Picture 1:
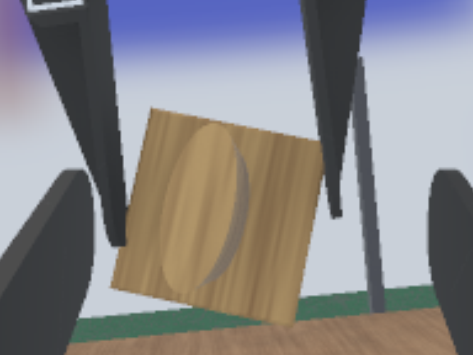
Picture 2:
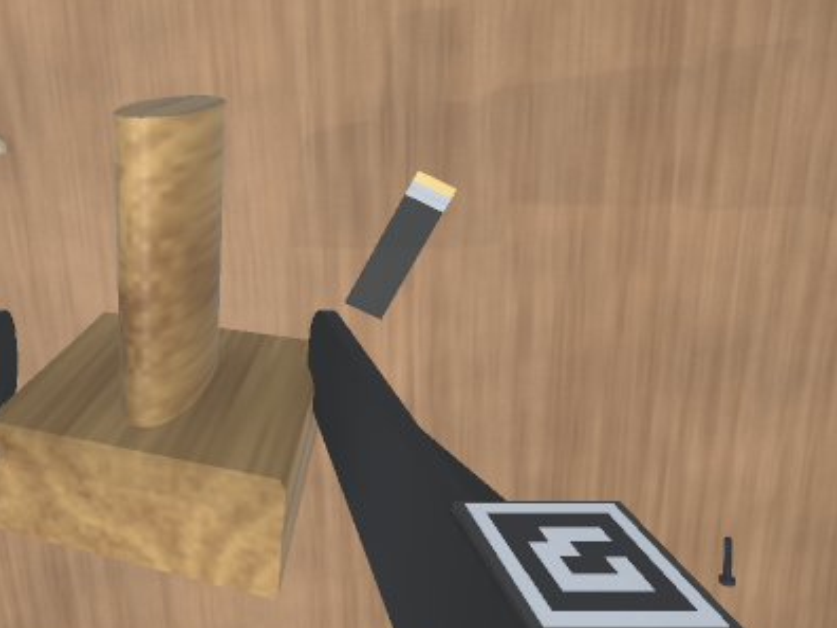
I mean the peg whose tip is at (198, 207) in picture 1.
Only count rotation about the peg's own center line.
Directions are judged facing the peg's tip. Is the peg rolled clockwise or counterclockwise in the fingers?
clockwise
